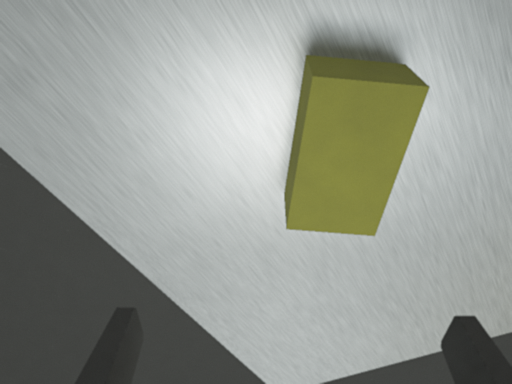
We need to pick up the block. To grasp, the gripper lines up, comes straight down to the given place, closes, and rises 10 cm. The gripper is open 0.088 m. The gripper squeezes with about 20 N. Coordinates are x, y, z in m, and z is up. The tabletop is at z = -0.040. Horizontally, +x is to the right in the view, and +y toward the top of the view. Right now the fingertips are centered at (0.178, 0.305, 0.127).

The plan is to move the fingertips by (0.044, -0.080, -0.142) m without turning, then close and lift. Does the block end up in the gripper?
Yes.

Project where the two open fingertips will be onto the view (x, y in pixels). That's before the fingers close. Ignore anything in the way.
(275, 220) and (396, 222)
